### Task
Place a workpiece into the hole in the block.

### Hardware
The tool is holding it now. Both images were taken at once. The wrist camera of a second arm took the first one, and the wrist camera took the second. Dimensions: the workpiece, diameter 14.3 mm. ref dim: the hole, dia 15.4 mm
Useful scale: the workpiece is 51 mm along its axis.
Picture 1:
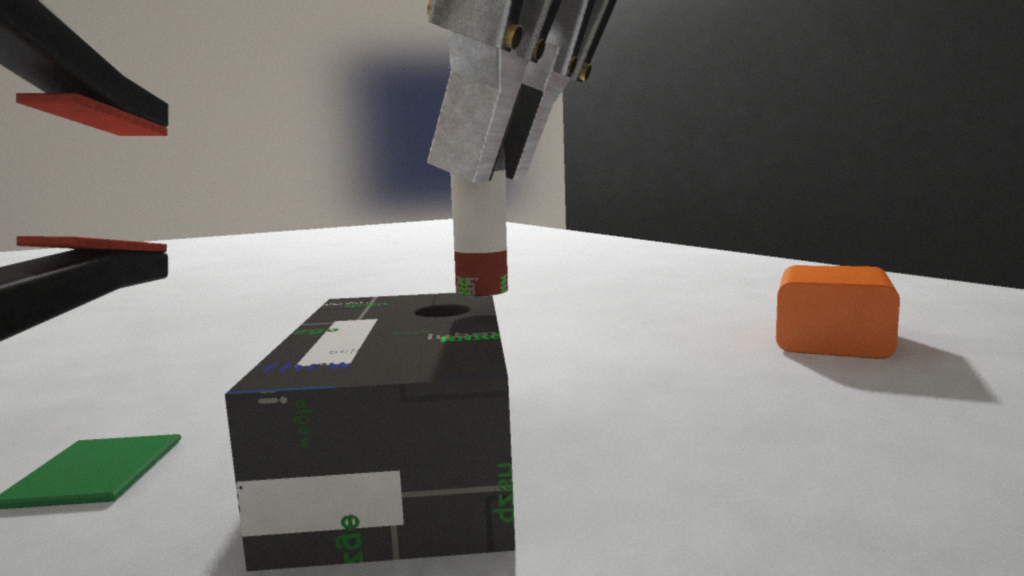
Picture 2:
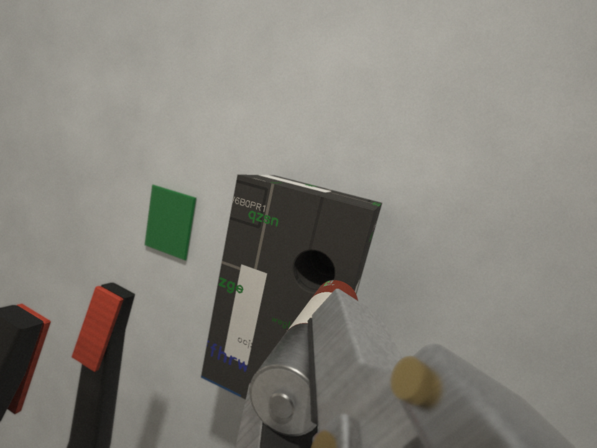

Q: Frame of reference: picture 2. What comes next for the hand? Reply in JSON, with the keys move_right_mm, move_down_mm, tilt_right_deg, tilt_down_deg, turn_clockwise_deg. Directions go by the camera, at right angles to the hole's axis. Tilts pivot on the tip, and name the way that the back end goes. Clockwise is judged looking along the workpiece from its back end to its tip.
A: {"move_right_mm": -9.7, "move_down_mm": -7.3, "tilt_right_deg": -1, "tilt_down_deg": -1, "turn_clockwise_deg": 0}

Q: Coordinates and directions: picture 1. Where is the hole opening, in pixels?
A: (442, 310)

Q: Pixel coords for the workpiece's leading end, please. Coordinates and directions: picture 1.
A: (482, 291)

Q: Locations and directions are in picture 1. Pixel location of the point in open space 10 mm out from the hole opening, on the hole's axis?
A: (440, 275)

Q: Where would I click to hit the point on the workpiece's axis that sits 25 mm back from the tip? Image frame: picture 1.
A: (478, 198)

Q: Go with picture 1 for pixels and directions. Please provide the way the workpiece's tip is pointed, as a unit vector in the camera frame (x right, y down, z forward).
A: [0.02, 0.98, 0.18]

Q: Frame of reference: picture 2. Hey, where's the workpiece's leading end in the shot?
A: (336, 300)

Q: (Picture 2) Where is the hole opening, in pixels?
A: (313, 271)

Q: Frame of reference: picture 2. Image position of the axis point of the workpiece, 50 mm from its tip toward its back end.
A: (283, 402)

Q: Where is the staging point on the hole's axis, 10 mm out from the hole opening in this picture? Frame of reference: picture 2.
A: (304, 280)

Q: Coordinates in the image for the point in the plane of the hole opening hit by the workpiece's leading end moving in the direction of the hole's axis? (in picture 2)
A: (340, 294)

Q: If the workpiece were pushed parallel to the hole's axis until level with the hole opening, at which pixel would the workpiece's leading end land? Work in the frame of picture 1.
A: (483, 312)

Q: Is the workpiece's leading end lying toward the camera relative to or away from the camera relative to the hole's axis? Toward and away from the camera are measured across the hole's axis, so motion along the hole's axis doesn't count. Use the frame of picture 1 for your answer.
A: Toward
